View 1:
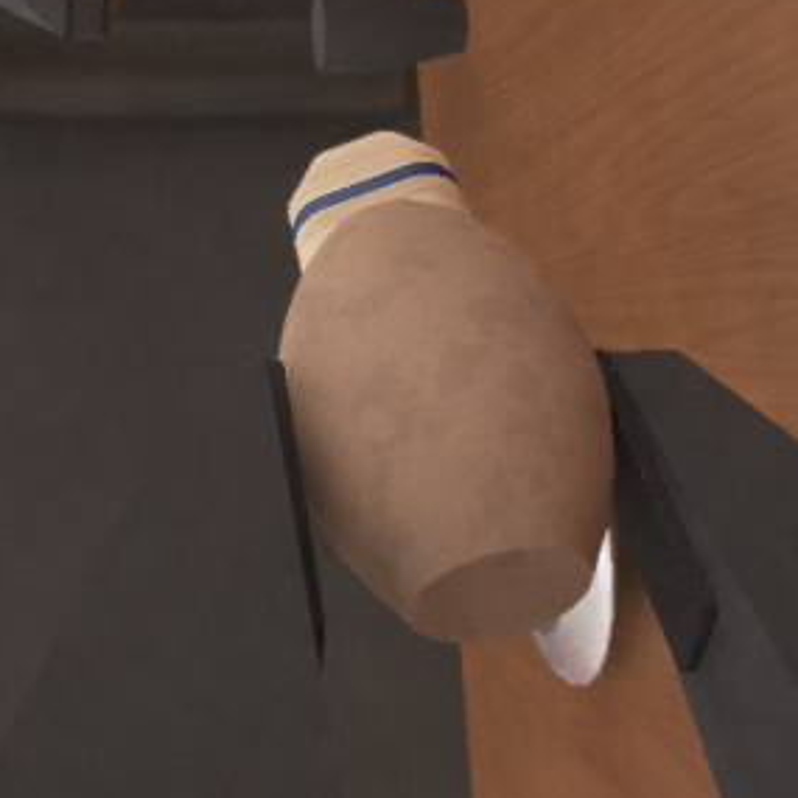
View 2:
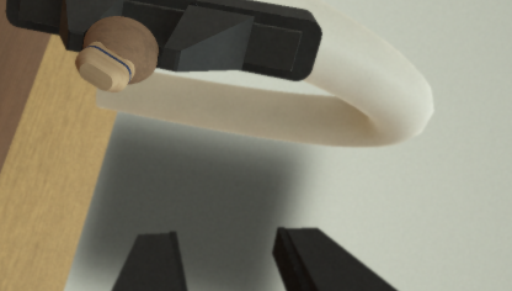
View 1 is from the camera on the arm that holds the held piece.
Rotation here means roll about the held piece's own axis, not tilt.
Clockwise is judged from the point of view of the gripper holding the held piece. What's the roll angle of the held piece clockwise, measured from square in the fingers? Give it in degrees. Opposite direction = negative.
-21
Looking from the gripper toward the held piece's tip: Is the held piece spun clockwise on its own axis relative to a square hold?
no
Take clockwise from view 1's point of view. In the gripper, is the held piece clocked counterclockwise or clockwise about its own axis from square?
counterclockwise
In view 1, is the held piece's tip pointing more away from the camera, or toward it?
away
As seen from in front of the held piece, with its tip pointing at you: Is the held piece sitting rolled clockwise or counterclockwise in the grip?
clockwise
